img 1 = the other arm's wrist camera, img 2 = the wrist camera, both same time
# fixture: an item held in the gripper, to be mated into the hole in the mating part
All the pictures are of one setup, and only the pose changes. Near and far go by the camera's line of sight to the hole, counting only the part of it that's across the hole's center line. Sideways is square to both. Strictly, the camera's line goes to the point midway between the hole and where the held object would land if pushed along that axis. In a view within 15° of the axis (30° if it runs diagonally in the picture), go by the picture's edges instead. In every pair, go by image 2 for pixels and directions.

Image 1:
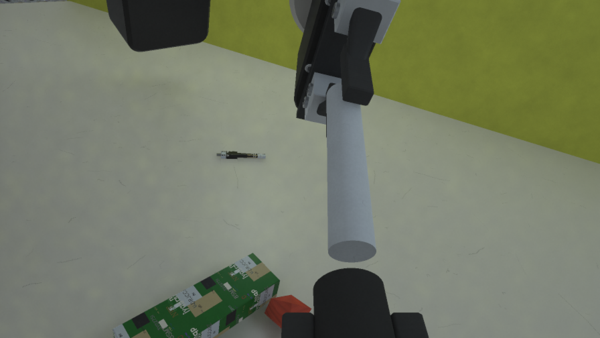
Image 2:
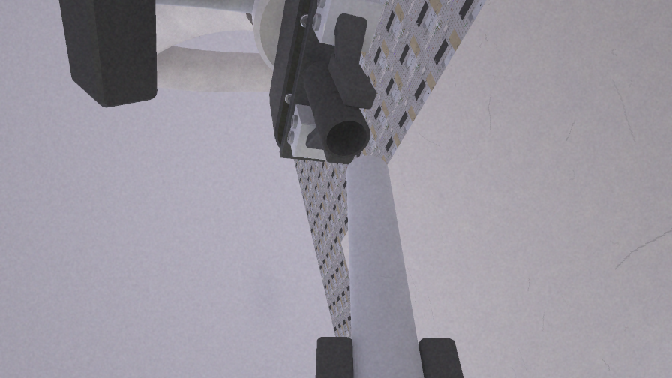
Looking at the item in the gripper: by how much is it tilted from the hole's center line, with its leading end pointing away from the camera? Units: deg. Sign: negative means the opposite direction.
5
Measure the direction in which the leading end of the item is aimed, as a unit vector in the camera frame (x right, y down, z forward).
[0.00, -0.65, 0.76]

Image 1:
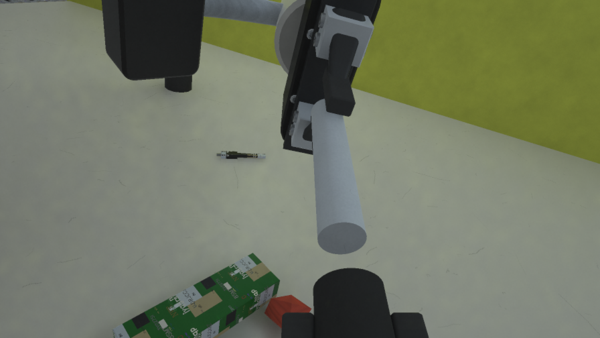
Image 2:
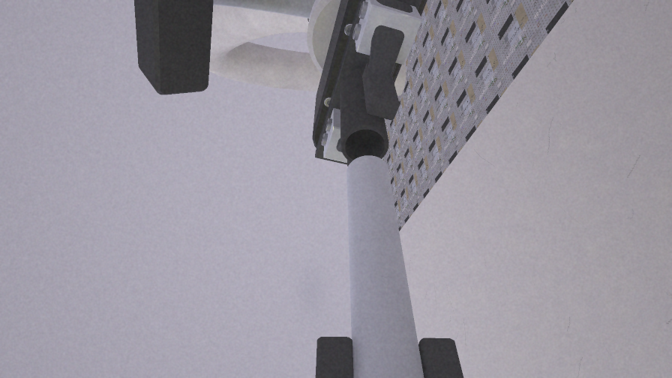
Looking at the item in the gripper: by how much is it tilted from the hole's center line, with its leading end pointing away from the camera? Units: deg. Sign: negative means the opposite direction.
0
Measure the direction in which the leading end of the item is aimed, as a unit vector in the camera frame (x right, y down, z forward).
[0.00, -0.65, 0.76]

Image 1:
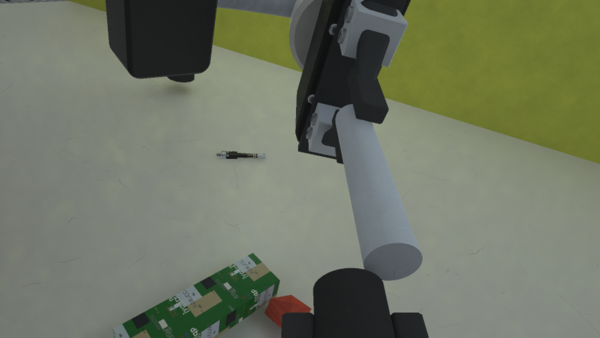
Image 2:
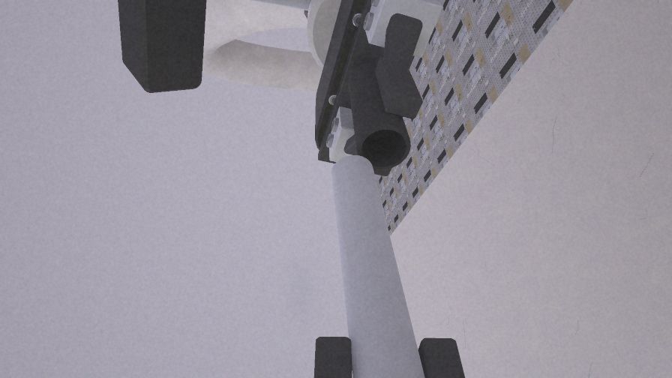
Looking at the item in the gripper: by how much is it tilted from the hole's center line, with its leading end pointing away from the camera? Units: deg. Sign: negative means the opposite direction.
-1
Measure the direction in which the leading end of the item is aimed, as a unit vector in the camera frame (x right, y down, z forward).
[-0.08, -0.65, 0.76]

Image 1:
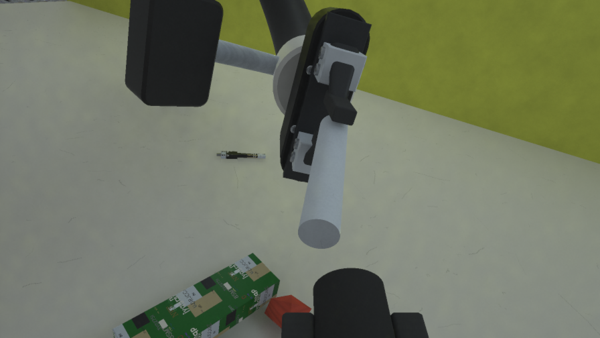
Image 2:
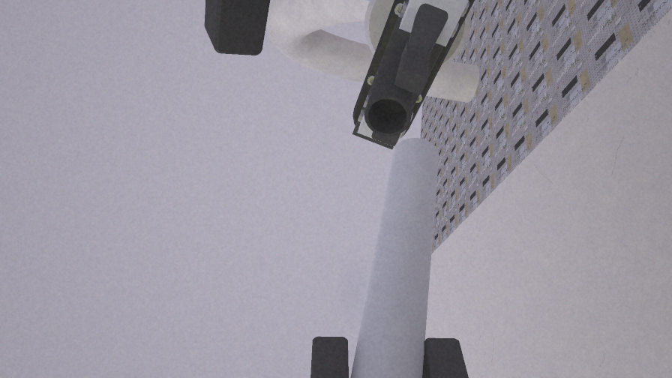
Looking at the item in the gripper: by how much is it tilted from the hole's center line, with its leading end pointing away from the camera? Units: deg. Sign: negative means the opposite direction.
-9
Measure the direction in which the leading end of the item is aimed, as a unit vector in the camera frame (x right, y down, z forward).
[0.22, -0.74, 0.64]

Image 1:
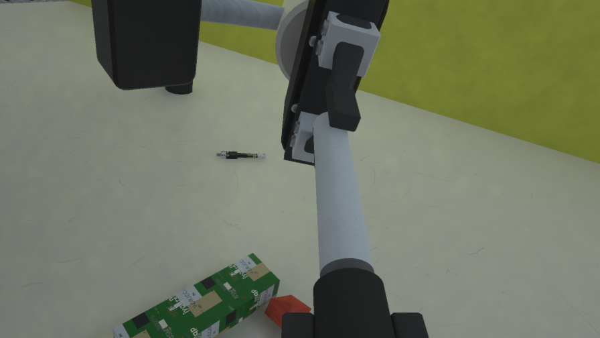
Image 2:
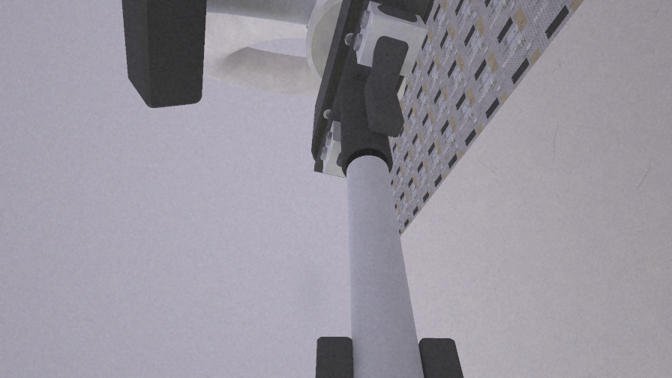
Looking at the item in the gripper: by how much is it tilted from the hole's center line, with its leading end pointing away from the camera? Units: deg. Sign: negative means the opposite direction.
0
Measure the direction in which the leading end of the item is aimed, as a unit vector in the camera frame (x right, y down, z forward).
[0.00, -0.65, 0.76]

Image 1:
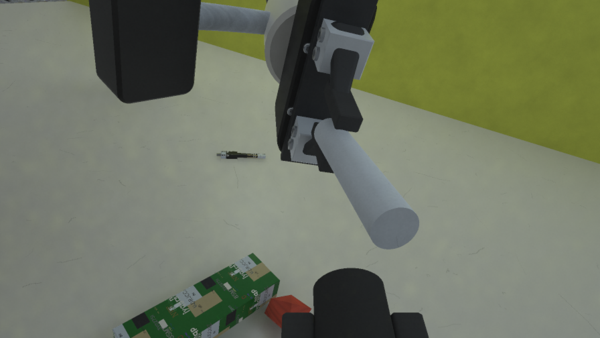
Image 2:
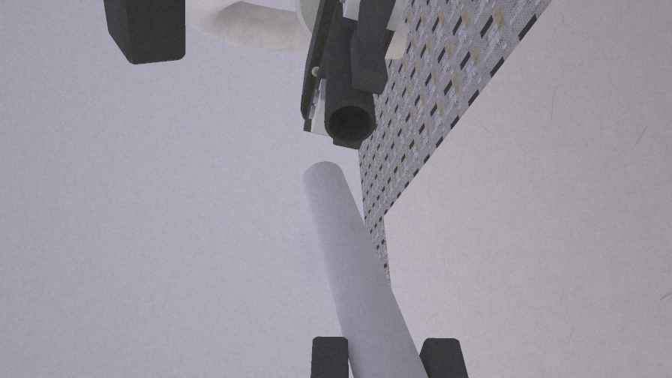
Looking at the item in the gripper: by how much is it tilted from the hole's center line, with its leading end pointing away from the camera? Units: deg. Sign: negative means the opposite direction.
7
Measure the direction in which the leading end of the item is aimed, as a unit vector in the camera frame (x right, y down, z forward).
[-0.23, -0.61, 0.76]
